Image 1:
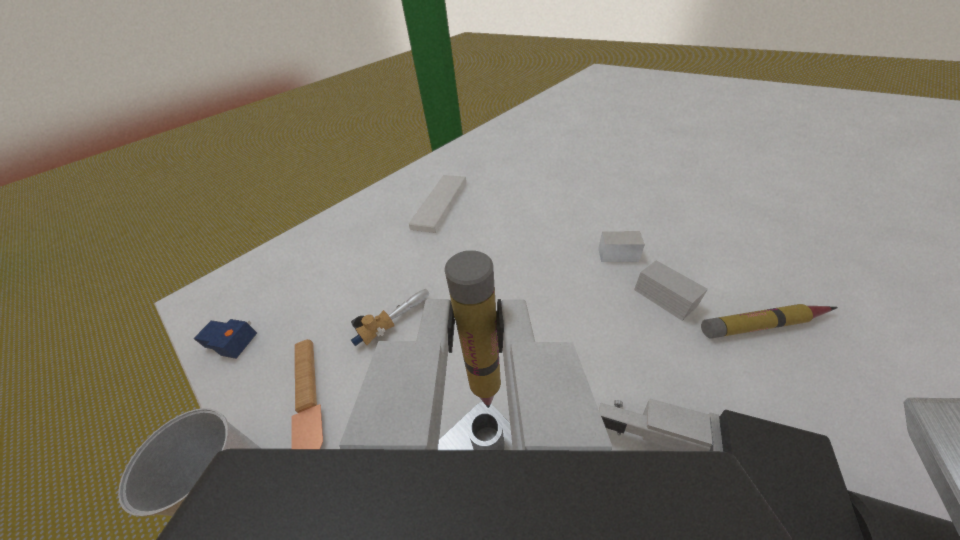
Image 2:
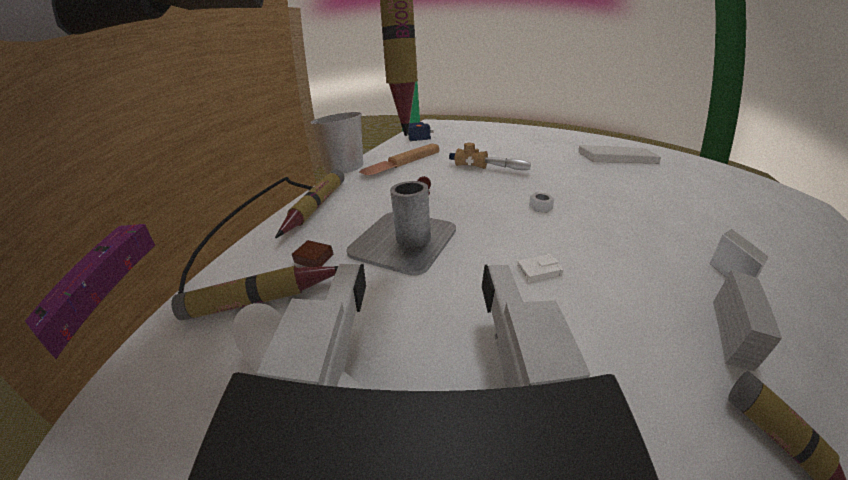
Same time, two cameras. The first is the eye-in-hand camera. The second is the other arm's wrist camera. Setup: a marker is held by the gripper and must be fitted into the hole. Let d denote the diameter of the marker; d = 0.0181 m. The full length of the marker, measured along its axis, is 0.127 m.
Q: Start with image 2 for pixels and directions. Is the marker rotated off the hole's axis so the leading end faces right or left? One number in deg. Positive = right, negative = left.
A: 0
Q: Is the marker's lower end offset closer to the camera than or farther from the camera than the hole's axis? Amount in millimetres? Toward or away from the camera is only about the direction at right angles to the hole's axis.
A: Closer, 5.3 mm
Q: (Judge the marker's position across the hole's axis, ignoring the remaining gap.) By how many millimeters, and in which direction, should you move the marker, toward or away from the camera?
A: 5.3 mm away from the camera
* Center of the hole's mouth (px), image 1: x=484, y=426
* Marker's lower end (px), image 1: x=488, y=406
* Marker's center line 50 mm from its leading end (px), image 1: x=482, y=368
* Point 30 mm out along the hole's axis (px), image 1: x=481, y=410
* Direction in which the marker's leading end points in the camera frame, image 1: [0.08, 0.70, 0.71]
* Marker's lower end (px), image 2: x=406, y=135
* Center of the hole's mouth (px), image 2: x=409, y=188
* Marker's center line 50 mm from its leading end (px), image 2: x=400, y=53
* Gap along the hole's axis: 37.3 mm
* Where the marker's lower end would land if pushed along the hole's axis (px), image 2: x=410, y=191
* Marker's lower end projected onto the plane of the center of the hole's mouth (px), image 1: x=492, y=427
